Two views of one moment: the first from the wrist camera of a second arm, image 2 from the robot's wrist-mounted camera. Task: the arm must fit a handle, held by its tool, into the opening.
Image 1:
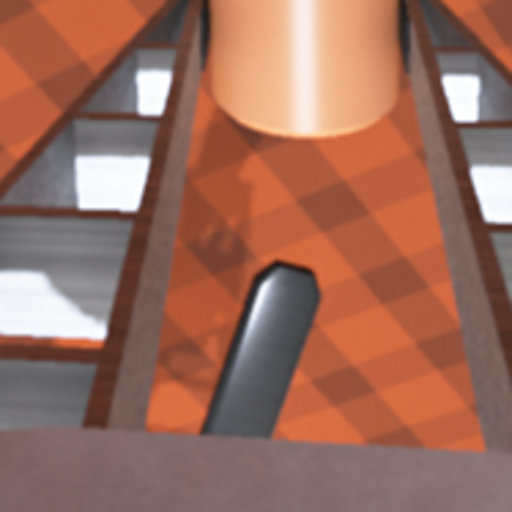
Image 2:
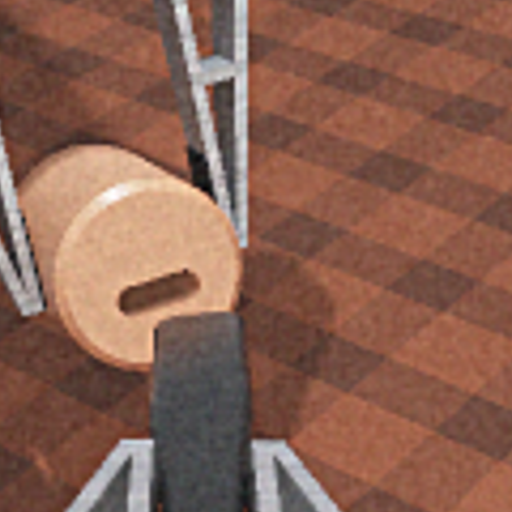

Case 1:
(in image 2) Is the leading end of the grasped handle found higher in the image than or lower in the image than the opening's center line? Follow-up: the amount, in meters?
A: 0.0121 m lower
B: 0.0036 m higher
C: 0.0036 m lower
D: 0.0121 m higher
B
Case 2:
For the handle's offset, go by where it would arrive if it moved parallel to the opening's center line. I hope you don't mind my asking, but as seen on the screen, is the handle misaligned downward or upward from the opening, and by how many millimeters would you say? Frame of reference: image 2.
Upward, 3.6 mm
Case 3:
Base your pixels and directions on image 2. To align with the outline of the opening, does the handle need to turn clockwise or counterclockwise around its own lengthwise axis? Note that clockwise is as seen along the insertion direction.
counterclockwise
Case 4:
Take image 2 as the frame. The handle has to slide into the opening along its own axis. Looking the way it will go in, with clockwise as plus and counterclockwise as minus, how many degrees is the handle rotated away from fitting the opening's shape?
+7°
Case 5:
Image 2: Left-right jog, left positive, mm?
-3.6 mm
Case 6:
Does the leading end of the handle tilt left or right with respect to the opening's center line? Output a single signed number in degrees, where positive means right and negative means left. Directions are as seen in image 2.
+18
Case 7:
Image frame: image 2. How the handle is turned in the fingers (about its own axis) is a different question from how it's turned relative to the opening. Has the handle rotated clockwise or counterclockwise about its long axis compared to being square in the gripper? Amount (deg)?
counterclockwise, 5°
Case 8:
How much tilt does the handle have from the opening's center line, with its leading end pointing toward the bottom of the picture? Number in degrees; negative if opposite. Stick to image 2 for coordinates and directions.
-3
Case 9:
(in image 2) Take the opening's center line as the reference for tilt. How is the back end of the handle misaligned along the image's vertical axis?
Tilted down
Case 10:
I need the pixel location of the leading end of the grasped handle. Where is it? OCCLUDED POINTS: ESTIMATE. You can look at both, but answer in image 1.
(294, 267)
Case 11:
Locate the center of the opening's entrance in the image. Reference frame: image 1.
(306, 89)
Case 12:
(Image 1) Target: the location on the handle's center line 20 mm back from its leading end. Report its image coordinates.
(260, 365)
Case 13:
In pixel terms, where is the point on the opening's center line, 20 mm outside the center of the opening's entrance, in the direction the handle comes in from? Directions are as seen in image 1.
(308, 196)
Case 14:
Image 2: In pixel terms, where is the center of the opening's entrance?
(159, 293)
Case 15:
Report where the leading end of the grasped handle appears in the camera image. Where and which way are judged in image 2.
(200, 320)
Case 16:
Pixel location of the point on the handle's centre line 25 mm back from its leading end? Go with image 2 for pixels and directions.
(201, 381)
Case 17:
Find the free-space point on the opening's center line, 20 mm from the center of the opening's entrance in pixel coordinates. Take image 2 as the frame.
(199, 325)
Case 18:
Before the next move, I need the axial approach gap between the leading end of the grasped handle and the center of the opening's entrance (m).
0.0308 m
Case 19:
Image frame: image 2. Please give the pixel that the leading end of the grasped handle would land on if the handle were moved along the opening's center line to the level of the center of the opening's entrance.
(137, 271)
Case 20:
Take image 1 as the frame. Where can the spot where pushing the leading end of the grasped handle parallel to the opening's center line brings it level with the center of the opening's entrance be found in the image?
(291, 101)
